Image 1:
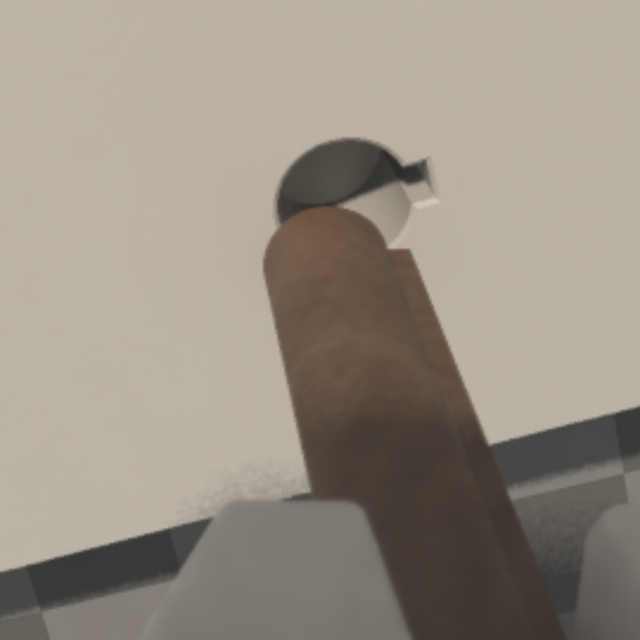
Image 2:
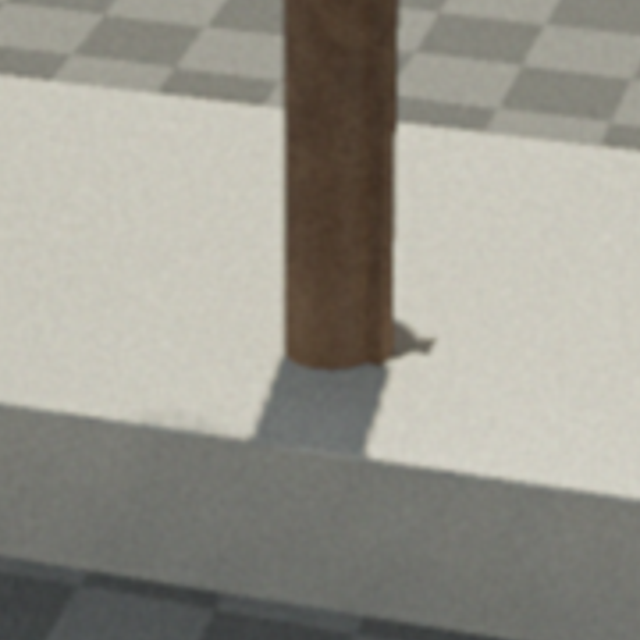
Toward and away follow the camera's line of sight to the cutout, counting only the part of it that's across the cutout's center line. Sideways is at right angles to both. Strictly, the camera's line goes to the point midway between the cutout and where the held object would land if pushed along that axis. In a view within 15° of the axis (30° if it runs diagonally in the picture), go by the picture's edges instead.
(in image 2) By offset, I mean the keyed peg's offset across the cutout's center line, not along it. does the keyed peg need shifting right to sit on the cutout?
yes
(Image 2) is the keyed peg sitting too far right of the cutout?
no
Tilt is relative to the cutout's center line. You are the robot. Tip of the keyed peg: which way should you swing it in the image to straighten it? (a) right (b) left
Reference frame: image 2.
b
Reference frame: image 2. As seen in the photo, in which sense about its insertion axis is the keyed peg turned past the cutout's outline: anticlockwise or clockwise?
clockwise
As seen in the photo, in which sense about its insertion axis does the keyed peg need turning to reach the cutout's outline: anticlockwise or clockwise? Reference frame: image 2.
anticlockwise
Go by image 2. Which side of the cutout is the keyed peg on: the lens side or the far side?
the lens side
